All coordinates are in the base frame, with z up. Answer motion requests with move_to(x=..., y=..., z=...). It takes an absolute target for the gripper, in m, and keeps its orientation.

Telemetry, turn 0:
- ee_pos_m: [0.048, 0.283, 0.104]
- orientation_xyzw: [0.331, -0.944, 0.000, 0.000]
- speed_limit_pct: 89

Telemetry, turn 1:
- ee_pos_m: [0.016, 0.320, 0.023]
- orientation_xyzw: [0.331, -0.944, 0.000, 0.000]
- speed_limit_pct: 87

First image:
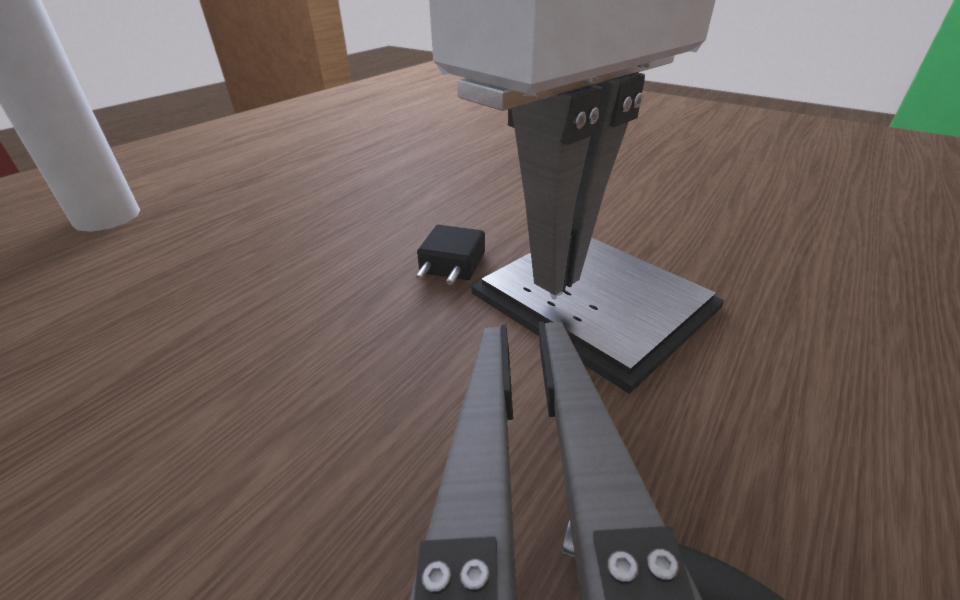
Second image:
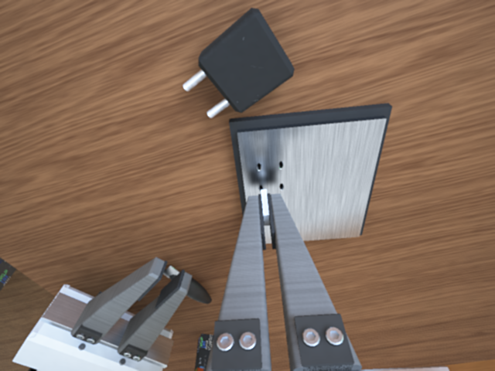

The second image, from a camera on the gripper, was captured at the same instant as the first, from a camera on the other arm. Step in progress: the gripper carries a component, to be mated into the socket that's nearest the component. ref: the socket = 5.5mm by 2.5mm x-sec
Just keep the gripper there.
move_to(x=0.016, y=0.320, z=0.023)
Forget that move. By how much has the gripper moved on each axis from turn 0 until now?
[-0.032, 0.037, -0.081]
